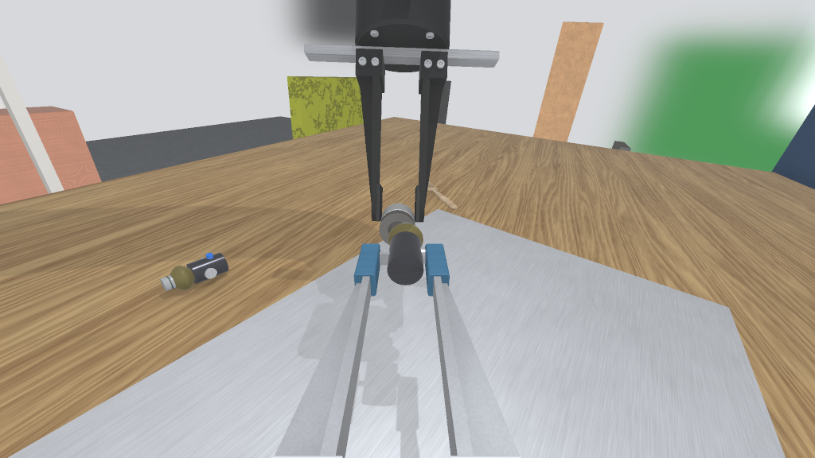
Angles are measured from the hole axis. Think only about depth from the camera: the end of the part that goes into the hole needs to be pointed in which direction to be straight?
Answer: Away from the camera
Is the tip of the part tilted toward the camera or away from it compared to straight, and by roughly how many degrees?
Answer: Toward the camera, 5°
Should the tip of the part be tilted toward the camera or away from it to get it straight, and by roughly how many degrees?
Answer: Away from the camera, 5°
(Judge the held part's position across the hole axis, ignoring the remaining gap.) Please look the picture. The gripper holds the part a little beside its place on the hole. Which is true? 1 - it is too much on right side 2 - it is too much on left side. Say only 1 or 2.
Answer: 1
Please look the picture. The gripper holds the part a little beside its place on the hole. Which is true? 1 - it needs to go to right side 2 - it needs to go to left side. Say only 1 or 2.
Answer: 2
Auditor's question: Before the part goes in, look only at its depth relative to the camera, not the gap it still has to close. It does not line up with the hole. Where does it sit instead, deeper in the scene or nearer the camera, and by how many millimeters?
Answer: Nearer the camera, 2.8 mm
